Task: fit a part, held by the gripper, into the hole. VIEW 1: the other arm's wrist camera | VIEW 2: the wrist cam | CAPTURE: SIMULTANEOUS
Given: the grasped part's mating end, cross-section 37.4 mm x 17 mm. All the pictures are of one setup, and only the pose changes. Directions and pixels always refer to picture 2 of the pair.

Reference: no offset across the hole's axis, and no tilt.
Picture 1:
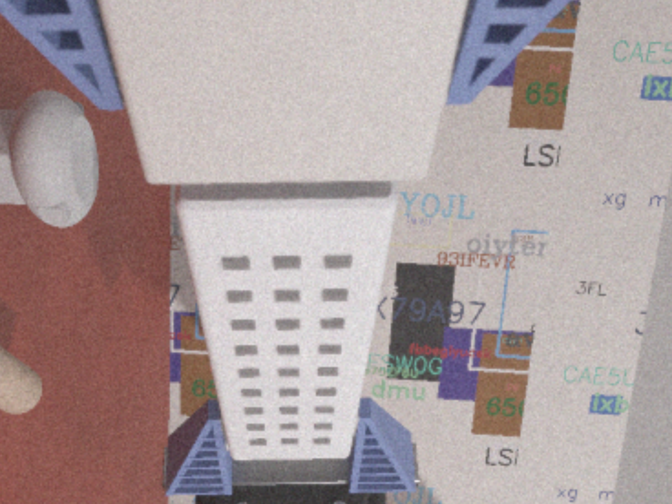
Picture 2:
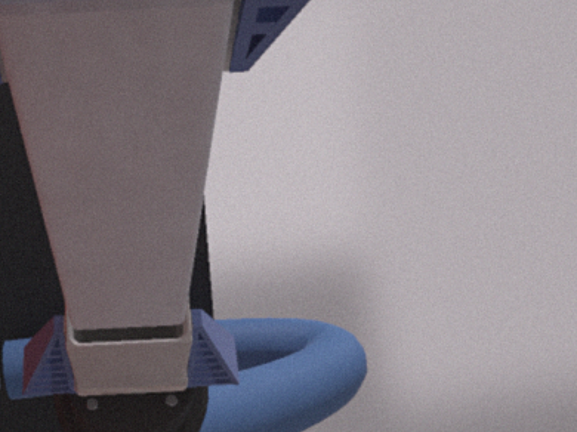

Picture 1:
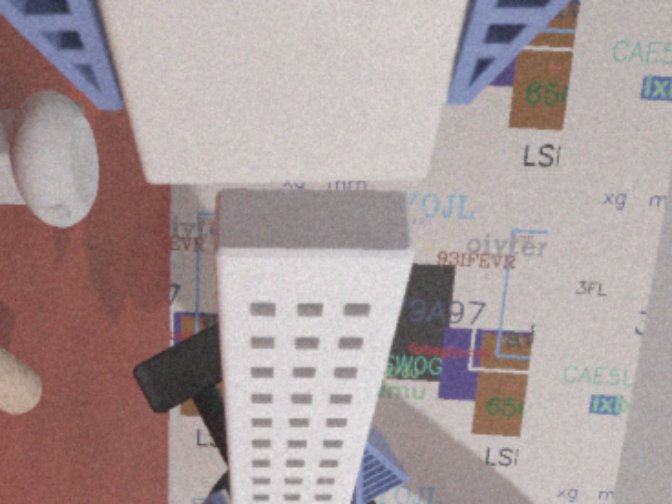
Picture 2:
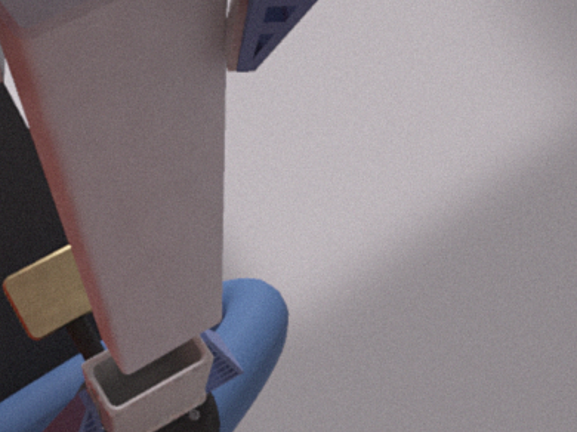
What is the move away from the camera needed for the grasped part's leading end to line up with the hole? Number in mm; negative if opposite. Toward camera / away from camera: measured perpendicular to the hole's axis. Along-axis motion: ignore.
-2.6
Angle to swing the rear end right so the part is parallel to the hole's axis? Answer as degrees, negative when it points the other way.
5.6
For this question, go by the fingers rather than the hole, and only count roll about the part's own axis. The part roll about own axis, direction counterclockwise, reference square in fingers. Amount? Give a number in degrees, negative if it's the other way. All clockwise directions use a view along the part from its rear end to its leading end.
27.1
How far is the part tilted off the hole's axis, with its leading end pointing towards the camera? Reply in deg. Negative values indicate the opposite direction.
4.2
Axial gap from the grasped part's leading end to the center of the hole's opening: 25.6 mm

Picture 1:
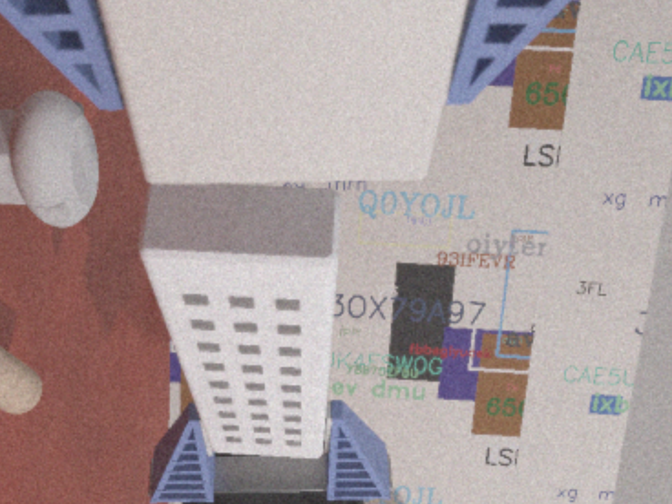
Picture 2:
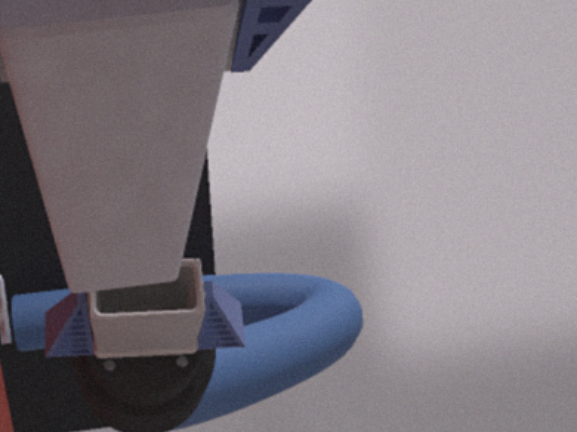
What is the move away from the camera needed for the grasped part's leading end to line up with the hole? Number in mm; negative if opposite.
0.6
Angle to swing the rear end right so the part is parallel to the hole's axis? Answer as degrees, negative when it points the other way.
-0.7
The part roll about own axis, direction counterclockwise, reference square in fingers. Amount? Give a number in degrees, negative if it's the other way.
4.7
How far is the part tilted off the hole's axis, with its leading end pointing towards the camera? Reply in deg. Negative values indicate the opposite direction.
-2.9
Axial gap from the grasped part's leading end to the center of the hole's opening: 25.6 mm

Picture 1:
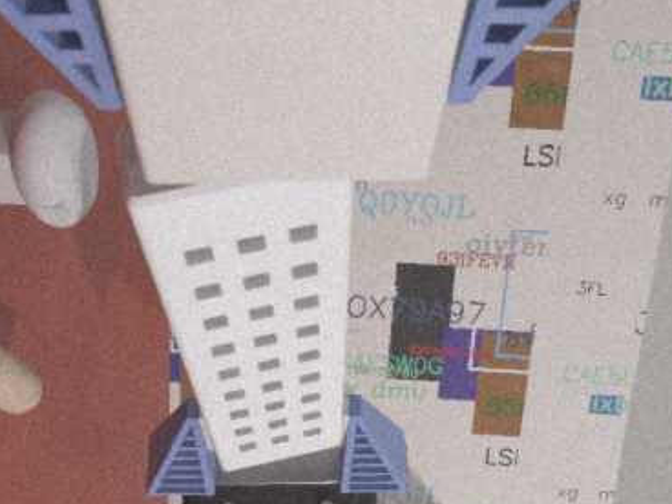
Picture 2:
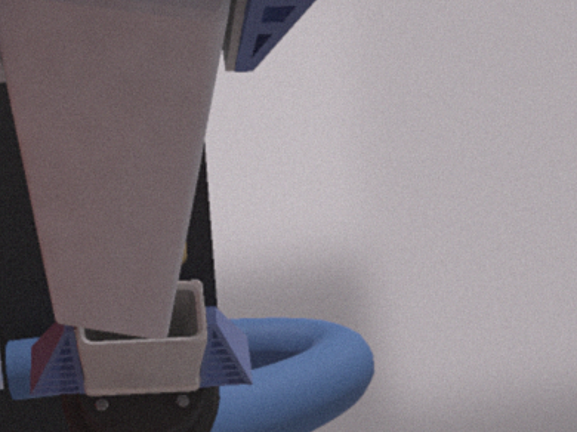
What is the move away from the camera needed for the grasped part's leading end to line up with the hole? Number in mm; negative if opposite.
-0.5
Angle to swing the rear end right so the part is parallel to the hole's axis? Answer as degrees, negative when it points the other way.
-2.1
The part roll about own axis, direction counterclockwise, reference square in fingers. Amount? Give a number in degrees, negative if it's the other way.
-12.1
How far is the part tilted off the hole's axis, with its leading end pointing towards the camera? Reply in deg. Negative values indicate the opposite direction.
0.8
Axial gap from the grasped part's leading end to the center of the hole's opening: 2.9 mm

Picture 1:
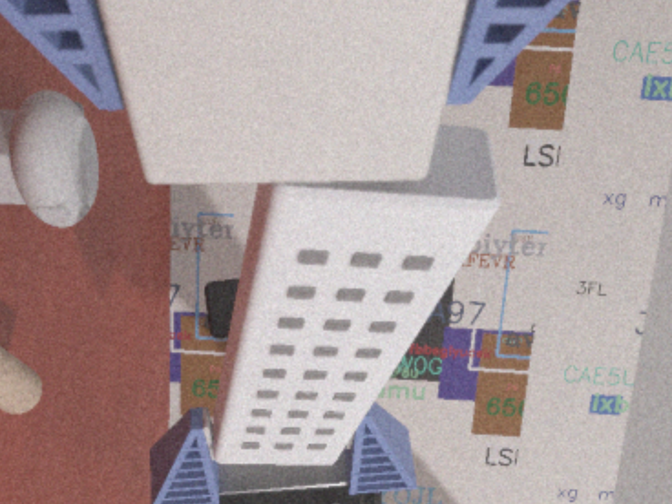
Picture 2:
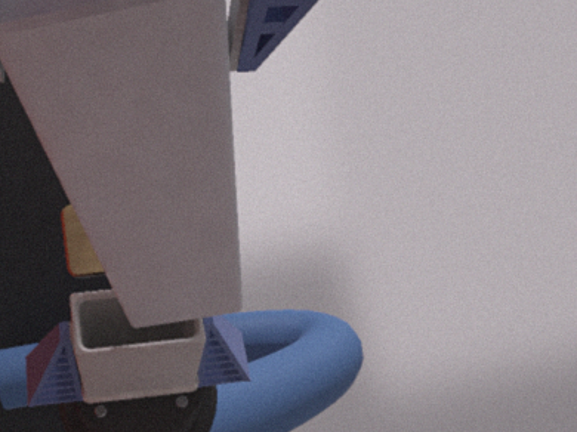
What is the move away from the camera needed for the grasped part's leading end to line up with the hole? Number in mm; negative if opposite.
-7.0
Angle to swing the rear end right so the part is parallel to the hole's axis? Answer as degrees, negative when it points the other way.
9.1
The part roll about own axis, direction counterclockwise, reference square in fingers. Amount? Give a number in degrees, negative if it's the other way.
2.6
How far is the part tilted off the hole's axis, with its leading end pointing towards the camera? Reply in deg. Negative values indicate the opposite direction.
-1.6
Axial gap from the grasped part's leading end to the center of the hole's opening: 3.0 mm

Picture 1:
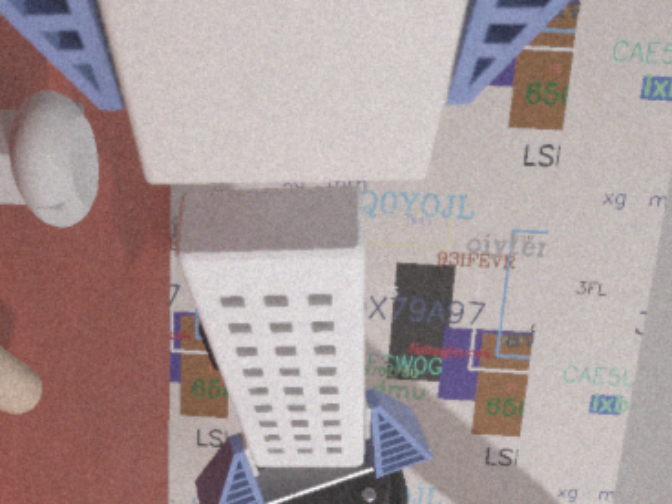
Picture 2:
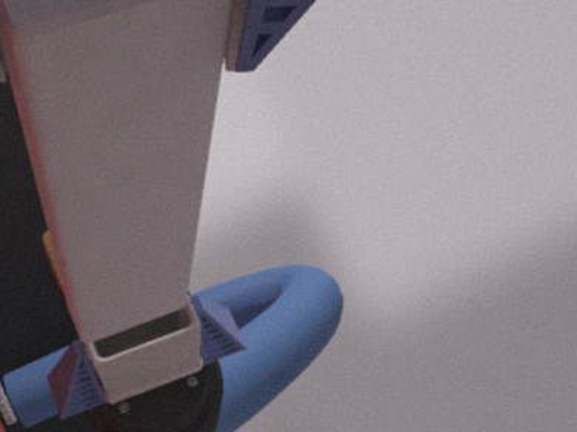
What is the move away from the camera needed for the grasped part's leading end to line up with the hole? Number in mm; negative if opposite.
5.9
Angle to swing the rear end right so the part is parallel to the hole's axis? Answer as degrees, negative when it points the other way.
-4.3
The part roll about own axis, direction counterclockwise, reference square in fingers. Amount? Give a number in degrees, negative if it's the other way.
19.1
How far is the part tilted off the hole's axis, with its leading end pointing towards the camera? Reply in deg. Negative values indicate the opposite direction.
0.8
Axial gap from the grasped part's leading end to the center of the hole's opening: 33.1 mm
